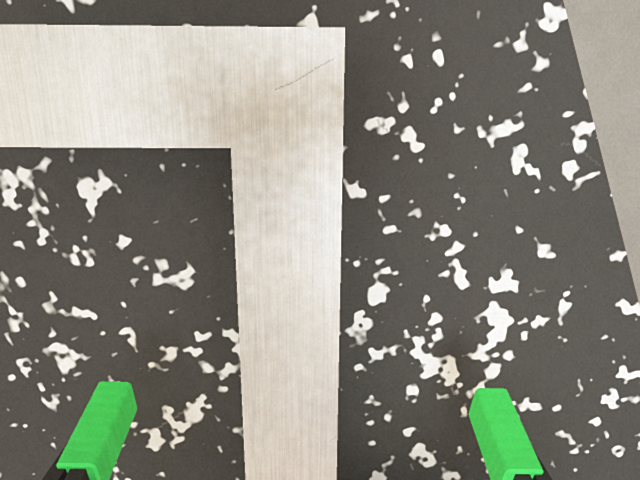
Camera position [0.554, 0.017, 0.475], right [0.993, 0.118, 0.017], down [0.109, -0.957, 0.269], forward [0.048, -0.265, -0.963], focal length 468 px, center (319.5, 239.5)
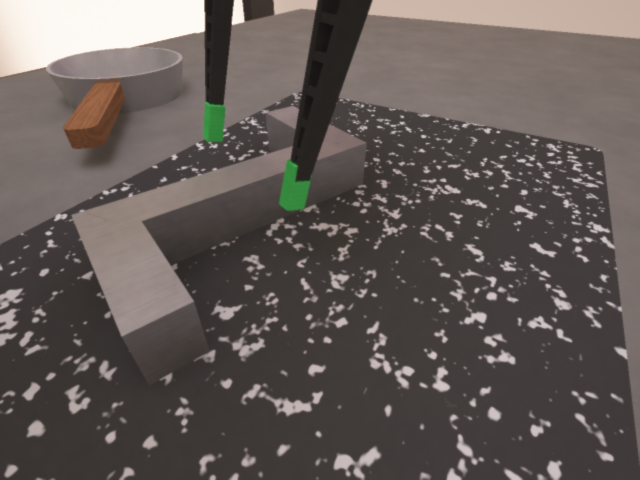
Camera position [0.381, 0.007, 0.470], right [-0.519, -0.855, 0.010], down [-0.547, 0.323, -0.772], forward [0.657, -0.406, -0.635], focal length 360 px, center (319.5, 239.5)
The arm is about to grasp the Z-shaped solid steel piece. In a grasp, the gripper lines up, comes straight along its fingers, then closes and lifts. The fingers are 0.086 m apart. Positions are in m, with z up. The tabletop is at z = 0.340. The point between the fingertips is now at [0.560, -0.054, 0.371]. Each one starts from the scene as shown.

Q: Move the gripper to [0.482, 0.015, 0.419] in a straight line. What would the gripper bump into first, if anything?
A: Nothing

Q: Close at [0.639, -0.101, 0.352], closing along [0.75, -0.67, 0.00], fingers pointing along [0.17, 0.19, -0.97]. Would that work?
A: No

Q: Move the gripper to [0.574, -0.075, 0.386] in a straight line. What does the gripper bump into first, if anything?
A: Nothing

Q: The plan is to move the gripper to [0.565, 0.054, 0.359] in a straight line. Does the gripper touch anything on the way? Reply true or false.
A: true
